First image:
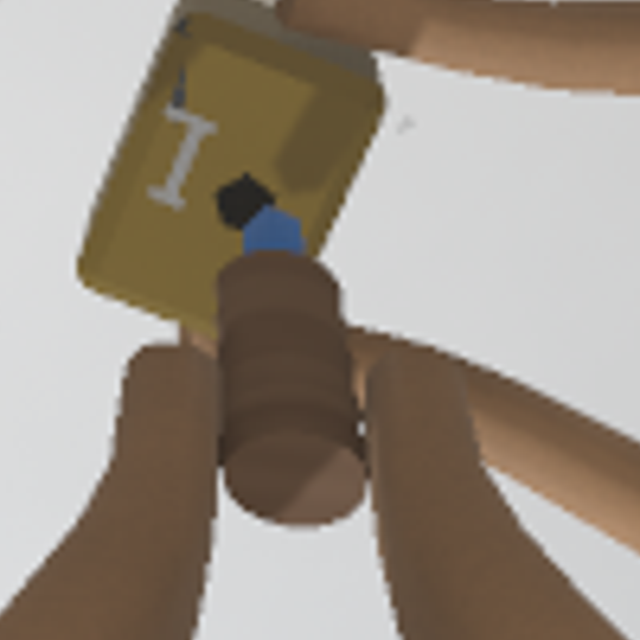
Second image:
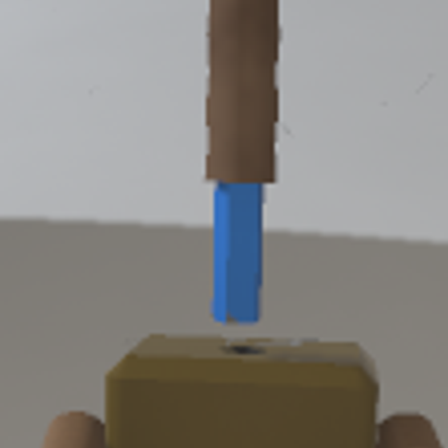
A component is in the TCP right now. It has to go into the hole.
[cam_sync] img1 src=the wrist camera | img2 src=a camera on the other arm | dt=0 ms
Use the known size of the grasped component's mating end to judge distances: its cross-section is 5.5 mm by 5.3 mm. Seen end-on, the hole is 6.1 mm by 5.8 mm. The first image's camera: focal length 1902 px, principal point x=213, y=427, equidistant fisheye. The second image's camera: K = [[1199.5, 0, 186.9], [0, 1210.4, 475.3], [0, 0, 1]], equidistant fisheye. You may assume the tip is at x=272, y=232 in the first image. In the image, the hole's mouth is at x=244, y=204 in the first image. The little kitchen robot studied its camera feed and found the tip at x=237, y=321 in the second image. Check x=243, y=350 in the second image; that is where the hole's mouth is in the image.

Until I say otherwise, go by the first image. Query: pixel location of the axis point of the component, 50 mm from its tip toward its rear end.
x=294, y=467
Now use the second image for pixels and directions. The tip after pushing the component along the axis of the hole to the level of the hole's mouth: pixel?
x=236, y=353
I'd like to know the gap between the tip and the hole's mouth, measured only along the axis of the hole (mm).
4 mm
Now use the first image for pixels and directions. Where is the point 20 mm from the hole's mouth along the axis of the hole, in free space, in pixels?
x=243, y=274
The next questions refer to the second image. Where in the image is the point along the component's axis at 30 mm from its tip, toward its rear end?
x=243, y=53
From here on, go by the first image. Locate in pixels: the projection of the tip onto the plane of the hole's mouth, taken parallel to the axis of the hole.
x=272, y=220
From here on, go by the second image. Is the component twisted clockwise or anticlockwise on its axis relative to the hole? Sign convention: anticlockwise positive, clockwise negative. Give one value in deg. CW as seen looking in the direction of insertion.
13
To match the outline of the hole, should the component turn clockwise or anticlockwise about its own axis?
Clockwise
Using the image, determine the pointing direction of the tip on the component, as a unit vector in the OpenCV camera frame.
[-0.01, 0.96, 0.27]
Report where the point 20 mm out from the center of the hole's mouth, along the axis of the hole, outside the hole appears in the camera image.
x=248, y=176
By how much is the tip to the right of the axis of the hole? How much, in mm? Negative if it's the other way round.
-1
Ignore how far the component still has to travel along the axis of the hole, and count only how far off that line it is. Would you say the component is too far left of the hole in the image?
Yes
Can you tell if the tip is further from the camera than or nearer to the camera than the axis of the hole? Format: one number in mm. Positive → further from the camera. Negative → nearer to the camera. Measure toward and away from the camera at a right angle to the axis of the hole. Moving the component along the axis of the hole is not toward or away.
-3
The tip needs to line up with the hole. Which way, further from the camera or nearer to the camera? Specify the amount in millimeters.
Further, 3 mm
